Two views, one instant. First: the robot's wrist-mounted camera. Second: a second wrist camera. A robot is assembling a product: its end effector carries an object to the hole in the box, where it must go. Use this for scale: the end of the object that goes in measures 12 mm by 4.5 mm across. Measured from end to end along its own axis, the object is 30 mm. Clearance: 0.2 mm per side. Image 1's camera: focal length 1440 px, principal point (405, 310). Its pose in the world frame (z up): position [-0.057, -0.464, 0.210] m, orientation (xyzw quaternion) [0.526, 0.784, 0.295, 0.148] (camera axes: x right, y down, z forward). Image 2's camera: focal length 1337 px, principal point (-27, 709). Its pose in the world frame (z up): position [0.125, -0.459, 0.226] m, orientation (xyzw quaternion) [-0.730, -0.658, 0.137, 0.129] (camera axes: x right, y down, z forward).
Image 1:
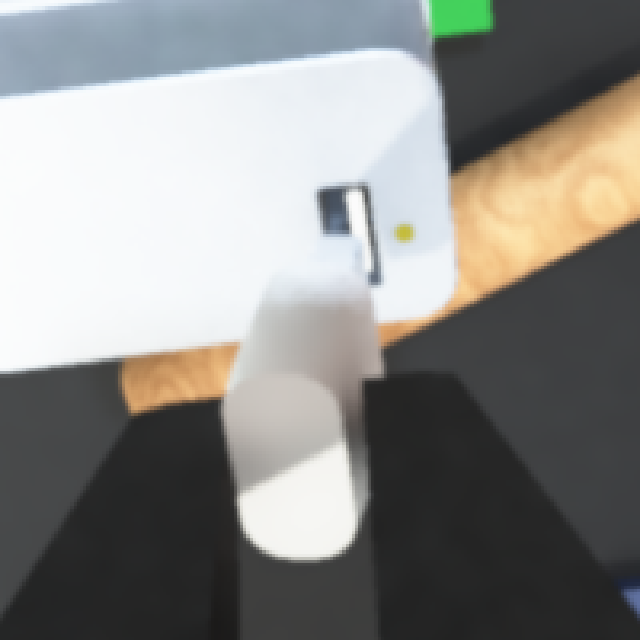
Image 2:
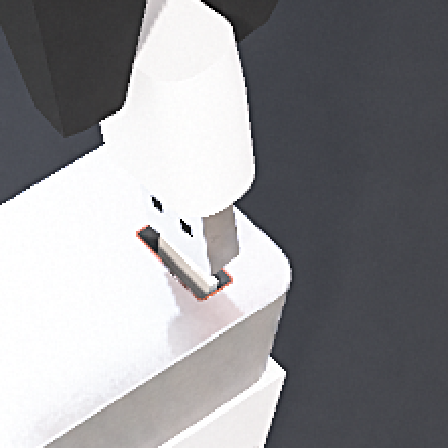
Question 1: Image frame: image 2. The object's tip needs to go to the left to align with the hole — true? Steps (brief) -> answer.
Tip at (193, 239), hole at (183, 256)
Gap along the axis ≈ 5.5 mm
Pushed straight in, it lands at (188, 271)
Its miss has a component of 6.7 px to the right
Scale that way ≈ 8.31 px/mm
Offset = 6.7 / 8.31 = 0.8 mm
Final answer: yes
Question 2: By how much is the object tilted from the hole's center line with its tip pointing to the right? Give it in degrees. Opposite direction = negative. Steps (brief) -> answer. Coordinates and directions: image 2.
Tip at (193, 239)
20 mm back along its center line: (169, 103)
If it were straight, that would be at (217, 104)
The difference has a component of 48.1 px to the left
At about 9.72 px/mm, that's 48.1 / 9.72 = 4.9 mm
Its tail end leans asin(4.9 / 20) = 14° that way, so its tip points to the right
Final answer: 14
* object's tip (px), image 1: (346, 290)
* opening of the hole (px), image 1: (351, 238)
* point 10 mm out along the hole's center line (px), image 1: (356, 301)
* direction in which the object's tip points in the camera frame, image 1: [0.11, -0.48, 0.87]
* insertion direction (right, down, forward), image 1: [-0.08, -0.62, 0.78]
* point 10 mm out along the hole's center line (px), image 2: (193, 197)
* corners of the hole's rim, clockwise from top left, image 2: (136, 233), (167, 214), (232, 280), (200, 300)
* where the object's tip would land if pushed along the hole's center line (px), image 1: (344, 256)
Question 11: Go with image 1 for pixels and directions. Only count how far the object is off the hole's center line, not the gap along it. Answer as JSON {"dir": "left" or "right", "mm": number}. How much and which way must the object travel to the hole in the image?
{"dir": "right", "mm": 0.8}
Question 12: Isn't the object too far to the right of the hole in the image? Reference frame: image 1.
No
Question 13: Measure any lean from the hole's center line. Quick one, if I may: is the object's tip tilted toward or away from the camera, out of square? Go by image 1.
Away
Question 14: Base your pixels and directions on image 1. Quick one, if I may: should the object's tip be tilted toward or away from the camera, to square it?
Toward
